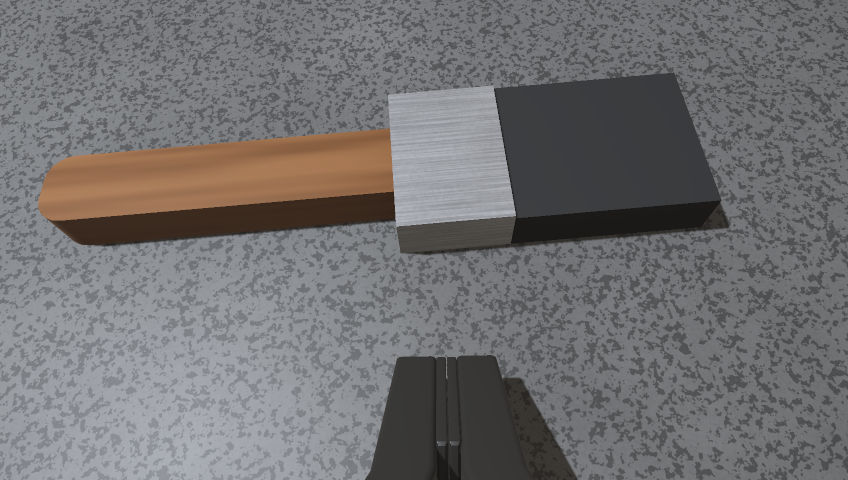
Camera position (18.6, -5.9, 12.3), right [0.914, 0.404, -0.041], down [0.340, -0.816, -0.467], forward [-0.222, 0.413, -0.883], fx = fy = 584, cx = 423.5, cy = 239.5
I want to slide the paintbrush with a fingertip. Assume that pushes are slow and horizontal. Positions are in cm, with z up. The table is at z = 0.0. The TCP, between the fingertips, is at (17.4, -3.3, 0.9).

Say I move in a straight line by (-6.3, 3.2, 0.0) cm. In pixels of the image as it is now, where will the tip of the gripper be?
(258, 158)

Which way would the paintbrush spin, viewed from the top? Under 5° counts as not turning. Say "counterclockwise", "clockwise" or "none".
clockwise
